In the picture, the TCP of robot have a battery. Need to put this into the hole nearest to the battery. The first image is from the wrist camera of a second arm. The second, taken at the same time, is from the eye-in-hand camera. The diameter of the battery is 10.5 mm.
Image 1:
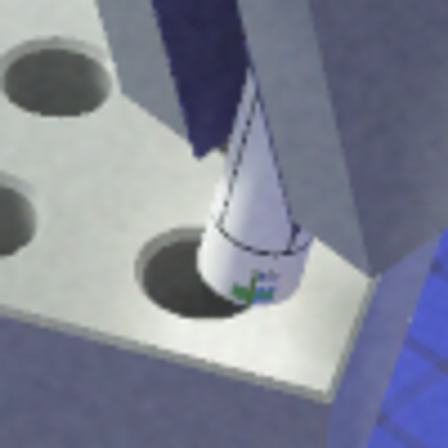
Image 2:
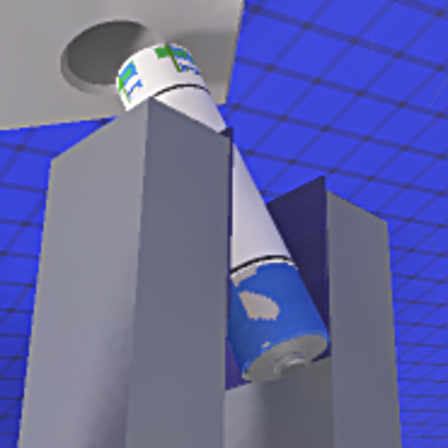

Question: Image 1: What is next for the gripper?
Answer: Tilt the battery's back end 7 degrees to the left, pivoting on its tip. Move the battery 5 mm to the left and 2 mm further from the camera. Then slide it straight in.
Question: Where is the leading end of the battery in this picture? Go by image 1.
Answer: [248, 270]
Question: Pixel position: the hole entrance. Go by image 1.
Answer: [203, 272]
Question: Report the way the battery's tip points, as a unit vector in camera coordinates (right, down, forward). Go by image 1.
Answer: [-0.18, 0.77, 0.61]
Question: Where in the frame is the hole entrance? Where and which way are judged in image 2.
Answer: [114, 59]
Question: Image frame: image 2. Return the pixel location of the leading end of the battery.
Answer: [153, 71]
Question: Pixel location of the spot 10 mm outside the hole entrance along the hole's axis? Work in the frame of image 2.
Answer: [128, 118]
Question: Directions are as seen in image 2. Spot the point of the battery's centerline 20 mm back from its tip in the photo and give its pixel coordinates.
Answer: [208, 189]
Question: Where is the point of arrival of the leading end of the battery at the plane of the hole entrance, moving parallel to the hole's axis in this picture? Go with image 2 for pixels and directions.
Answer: [150, 58]
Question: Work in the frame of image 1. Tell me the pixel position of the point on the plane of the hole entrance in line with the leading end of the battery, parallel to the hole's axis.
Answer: [247, 287]
